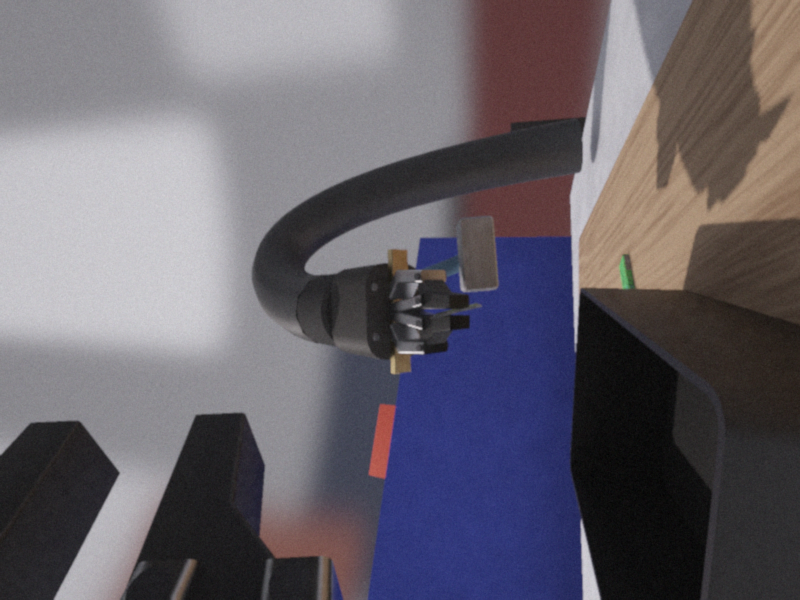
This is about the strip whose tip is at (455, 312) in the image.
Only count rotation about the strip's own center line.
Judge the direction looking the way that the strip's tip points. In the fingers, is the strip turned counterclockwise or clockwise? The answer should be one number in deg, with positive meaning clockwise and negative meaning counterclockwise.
12.6
